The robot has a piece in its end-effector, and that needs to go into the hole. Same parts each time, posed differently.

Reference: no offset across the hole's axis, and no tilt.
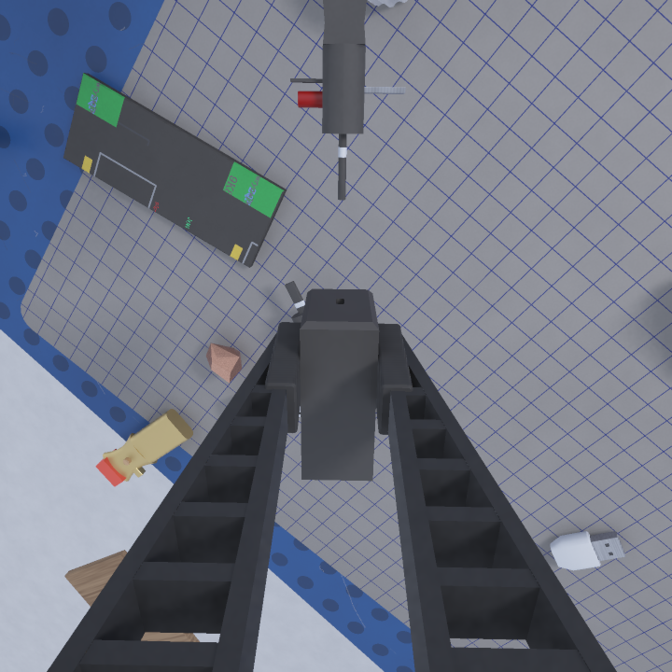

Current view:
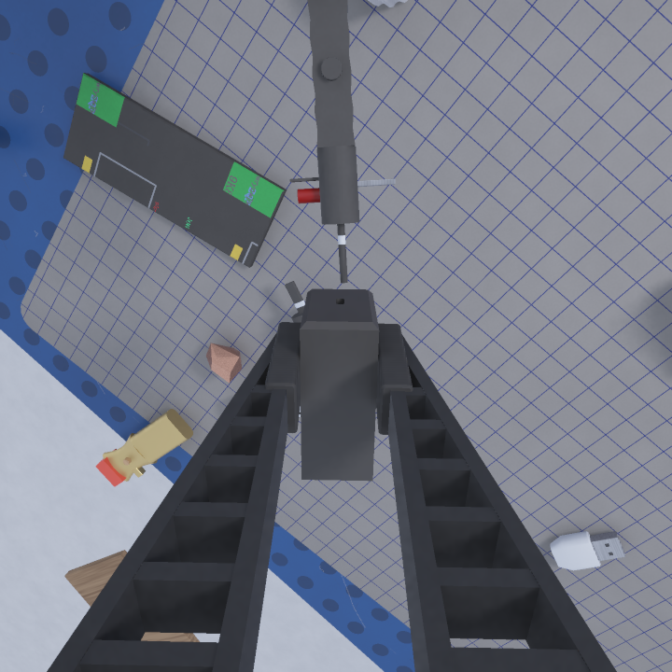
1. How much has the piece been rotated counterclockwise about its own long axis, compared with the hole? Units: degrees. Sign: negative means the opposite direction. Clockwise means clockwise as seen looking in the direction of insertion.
0.0

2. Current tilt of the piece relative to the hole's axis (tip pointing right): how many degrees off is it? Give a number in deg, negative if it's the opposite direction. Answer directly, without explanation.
4.3

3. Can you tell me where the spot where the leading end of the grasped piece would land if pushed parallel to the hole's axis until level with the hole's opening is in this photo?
(343, 299)

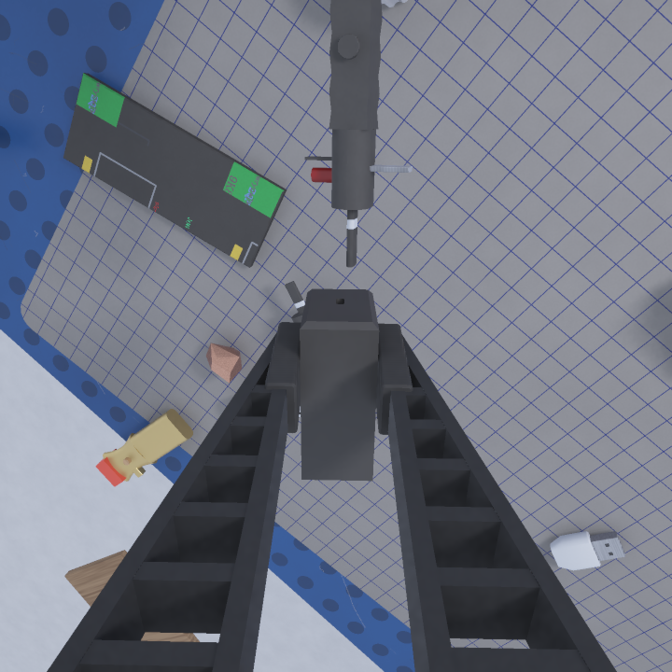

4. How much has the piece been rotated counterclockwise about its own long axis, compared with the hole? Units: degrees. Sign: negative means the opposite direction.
-15.3

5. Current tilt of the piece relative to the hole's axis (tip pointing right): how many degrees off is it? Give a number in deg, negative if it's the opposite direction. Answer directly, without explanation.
0.0

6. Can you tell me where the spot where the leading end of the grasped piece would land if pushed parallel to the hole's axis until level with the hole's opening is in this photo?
(350, 298)
